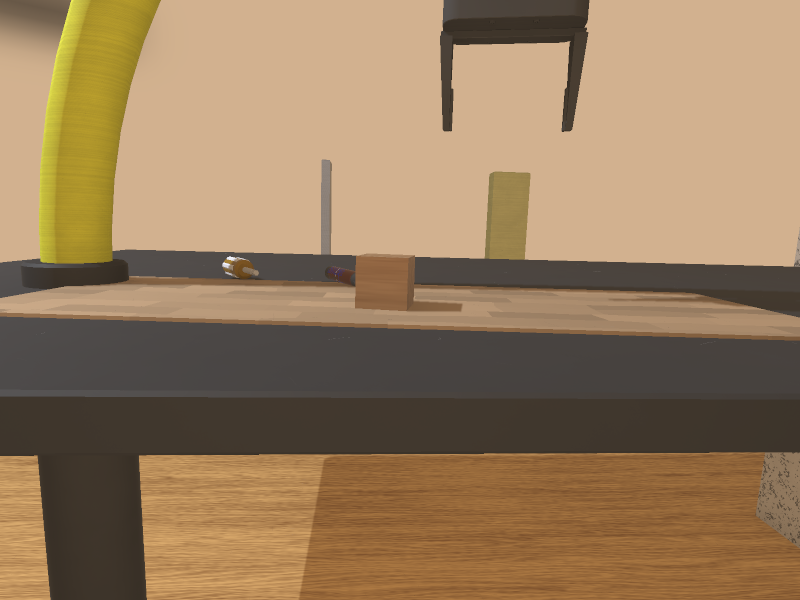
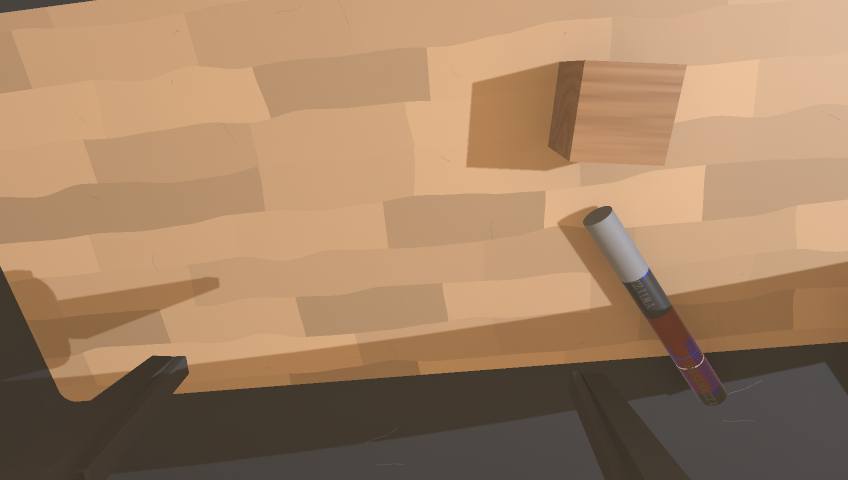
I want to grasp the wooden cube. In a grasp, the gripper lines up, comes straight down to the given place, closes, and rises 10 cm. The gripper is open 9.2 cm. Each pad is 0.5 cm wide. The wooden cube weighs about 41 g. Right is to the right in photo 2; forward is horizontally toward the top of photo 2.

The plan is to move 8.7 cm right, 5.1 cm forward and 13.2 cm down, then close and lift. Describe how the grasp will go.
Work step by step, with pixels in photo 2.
Open fingertips: (494, 106) and (692, 112)
Their height above the table: 1.5 cm
Way in: clear.
The fingers overlap it by 2.6 cm from their tips.
Width at the pads: 4.0 cm
Once gripped, the pads press on it head-on.
Weight: about 41 g
Center of mass: (608, 110), 0.0 cm horizontally from the middle of where it's gripped
The pads can hold that.
Answer: It's held firmly, and lifts cleanly.

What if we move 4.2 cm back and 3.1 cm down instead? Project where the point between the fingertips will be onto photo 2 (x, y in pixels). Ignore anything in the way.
(392, 419)

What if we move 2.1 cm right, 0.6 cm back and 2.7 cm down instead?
(459, 334)

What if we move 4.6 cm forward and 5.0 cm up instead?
(303, 301)

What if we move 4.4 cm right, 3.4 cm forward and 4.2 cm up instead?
(670, 355)
